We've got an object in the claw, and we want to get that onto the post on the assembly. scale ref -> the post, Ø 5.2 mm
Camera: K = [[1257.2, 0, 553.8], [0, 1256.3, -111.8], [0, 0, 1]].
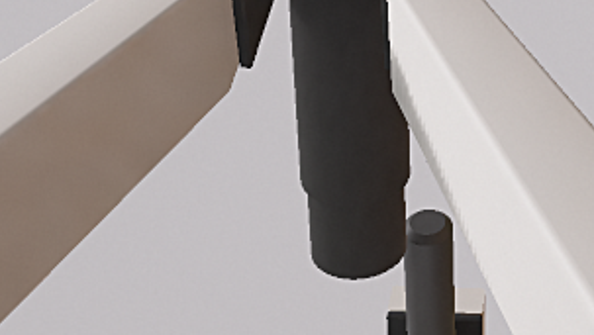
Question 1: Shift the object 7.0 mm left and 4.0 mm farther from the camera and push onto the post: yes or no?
No. That move goes the wrong way. Tilt the object's rear end 8° closer to the camera, pivoting on its leading end. Shift the object 7.0 mm right and 4.0 mm farther from the camera. Then guide it straight on.
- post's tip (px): x=427, y=221
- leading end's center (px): x=359, y=251
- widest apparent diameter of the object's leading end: 95 px
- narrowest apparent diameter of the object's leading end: 58 px
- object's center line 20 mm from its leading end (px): x=351, y=73
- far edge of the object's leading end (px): x=358, y=222
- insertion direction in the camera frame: [-0.02, 0.87, 0.49]
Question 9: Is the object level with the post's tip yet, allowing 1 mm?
yes
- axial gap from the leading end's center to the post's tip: 0.8 mm
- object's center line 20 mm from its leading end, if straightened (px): x=347, y=91
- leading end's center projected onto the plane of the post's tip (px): x=359, y=256
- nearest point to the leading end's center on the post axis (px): x=427, y=216
